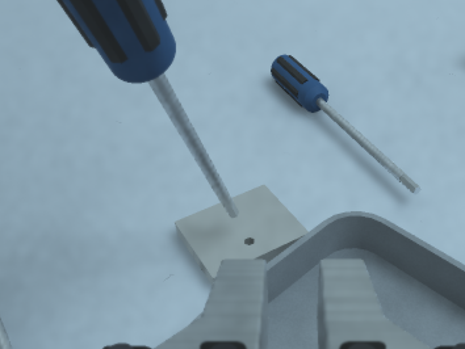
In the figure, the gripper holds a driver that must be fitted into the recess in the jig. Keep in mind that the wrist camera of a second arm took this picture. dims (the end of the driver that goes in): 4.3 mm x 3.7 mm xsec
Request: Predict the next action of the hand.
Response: Tilt the driver's tail end 8° right and 24° away from the camera, pivoting on its tip. Turn it 21° counterclockwise, as seen from its tail end. Move the driver 4.3 mm right and 4.3 mm towards the camera. Then slide it straight in.
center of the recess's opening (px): (249, 241)
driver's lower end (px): (233, 213)
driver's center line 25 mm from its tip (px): (216, 184)
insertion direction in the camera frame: [0.03, 0.63, 0.78]
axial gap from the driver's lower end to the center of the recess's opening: 11.7 mm
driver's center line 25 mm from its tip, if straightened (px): (224, 158)
